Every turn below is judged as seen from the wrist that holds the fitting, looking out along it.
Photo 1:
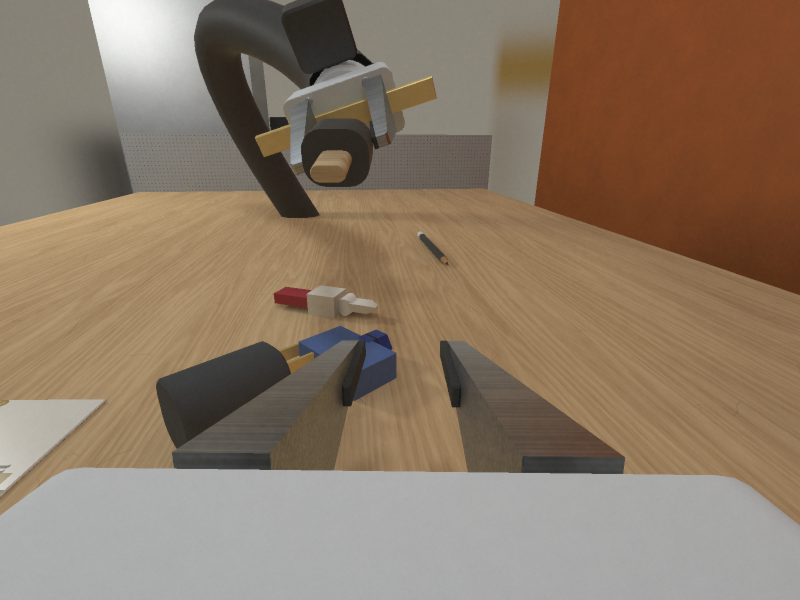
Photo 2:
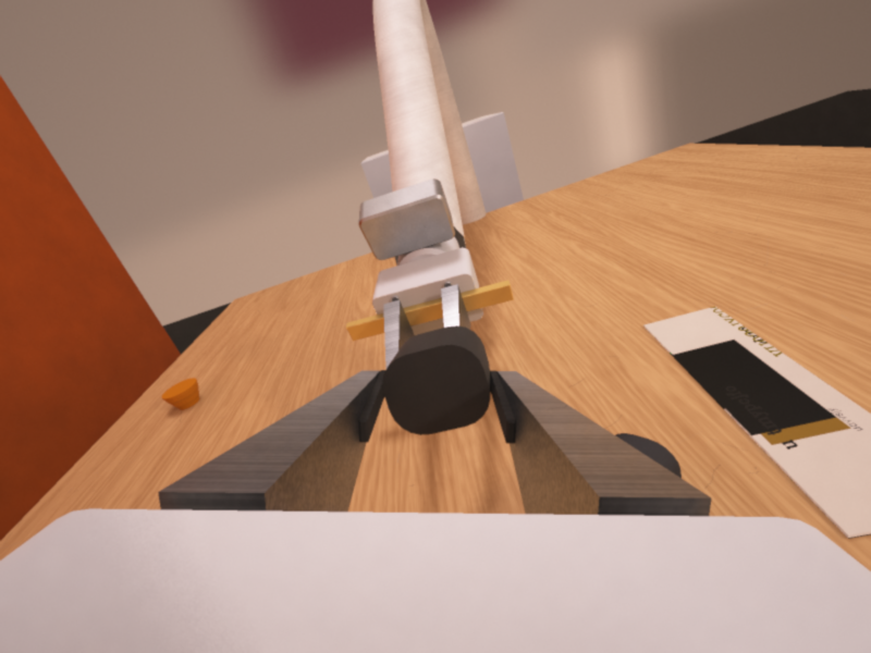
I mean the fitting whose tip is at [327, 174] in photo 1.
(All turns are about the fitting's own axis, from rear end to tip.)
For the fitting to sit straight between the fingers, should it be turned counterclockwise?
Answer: No
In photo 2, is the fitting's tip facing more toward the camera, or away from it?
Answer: Away
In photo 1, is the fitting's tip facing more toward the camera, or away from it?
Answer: Toward
